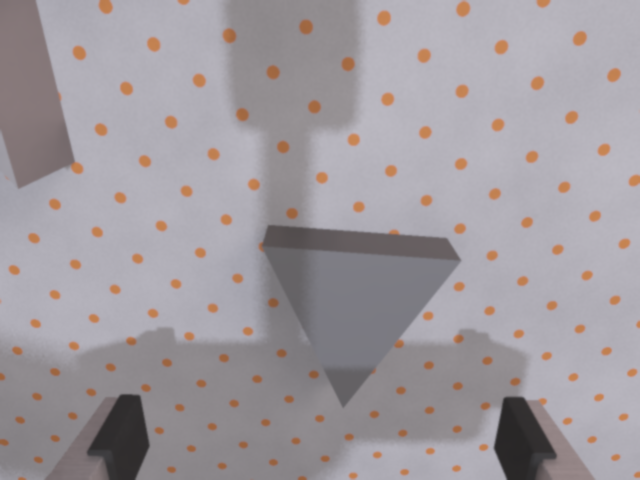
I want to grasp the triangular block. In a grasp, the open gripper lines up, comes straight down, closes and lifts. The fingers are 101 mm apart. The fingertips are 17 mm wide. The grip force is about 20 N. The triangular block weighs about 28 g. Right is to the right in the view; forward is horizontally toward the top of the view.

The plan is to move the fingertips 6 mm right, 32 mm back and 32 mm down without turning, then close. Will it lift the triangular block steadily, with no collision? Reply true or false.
false

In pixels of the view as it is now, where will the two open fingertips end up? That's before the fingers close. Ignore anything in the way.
(202, 422) and (470, 424)
